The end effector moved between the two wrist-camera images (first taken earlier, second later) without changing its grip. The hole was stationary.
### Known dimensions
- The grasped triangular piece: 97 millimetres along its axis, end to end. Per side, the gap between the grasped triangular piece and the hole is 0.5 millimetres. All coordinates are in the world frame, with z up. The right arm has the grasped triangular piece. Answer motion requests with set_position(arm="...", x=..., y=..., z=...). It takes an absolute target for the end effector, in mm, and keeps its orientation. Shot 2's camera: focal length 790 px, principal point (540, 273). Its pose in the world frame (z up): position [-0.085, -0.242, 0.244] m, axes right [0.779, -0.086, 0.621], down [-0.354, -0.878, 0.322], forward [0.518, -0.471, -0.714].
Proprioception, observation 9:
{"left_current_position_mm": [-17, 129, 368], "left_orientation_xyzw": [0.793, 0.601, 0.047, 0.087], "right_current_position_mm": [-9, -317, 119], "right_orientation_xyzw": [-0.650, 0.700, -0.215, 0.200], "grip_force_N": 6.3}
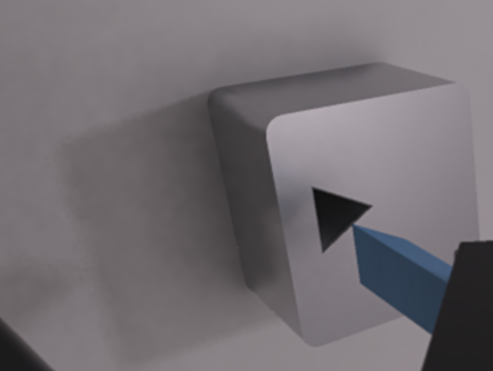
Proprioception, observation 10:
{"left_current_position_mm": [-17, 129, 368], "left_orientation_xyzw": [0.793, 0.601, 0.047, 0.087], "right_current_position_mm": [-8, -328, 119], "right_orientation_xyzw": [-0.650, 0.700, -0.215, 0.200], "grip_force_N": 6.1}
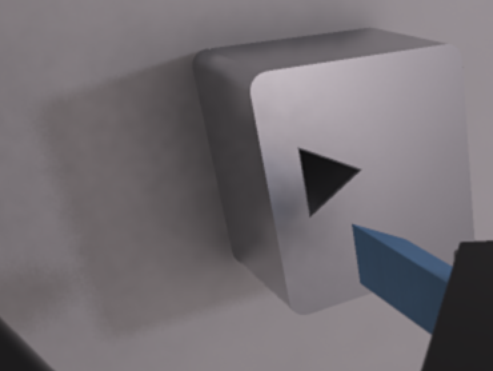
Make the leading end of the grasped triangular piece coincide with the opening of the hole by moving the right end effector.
set_position(arm="right", x=-7, y=-316, z=93)
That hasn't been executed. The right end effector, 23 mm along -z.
set_position(arm="right", x=-8, y=-328, z=96)
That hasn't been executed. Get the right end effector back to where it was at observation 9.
set_position(arm="right", x=-9, y=-317, z=119)
